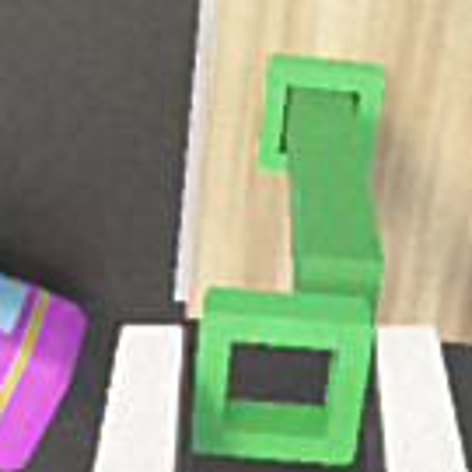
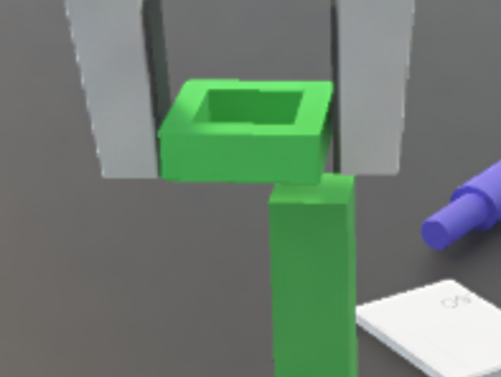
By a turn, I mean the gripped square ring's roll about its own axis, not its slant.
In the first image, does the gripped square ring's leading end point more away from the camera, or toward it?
Away

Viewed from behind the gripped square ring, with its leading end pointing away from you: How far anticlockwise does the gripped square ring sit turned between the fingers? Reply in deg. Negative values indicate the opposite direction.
-6
